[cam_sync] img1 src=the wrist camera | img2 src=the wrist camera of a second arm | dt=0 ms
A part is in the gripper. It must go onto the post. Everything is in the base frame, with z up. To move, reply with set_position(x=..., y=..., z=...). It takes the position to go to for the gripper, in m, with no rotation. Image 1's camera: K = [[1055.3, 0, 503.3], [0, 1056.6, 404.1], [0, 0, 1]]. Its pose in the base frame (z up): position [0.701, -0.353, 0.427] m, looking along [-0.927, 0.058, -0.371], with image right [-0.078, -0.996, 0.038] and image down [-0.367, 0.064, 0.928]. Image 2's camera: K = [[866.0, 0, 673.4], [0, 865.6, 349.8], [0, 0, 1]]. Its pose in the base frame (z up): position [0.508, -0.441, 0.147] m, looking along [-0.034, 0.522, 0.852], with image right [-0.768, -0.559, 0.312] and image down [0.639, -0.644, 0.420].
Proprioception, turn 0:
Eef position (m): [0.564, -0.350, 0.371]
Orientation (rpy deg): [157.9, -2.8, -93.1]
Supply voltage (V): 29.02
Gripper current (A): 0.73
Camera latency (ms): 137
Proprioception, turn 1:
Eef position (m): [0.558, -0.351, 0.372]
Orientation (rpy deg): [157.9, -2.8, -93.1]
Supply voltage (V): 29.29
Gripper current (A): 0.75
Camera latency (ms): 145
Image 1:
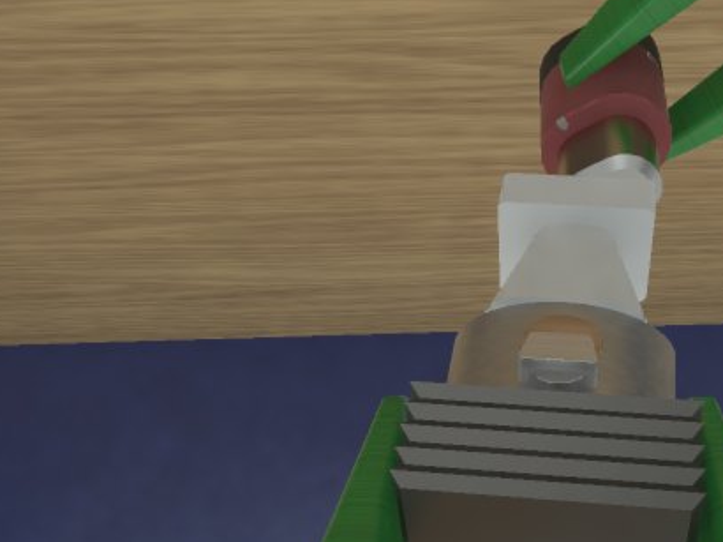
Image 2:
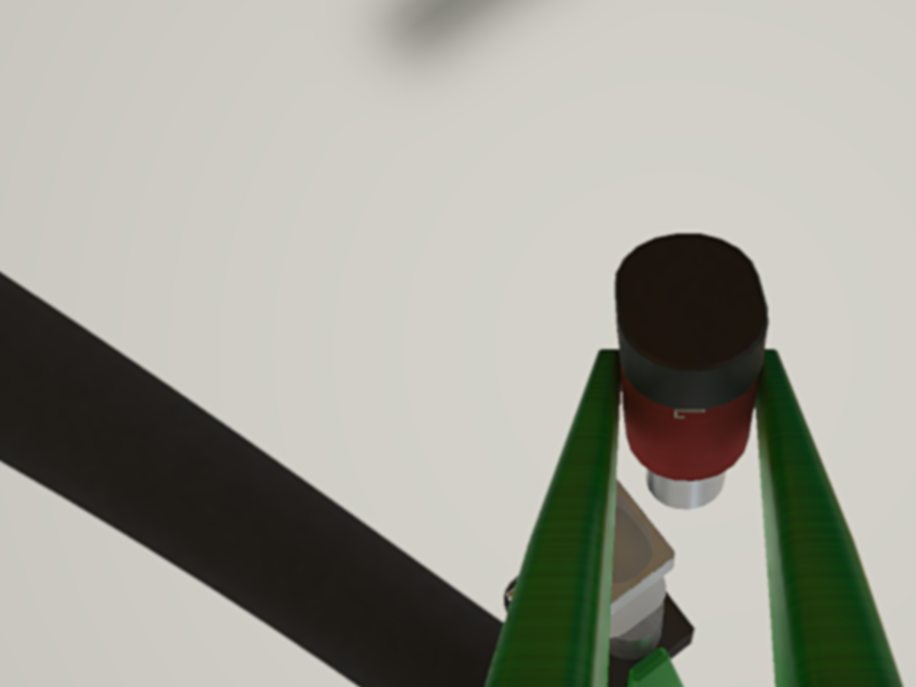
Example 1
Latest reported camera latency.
145 ms
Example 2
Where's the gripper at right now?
[0.558, -0.351, 0.372]
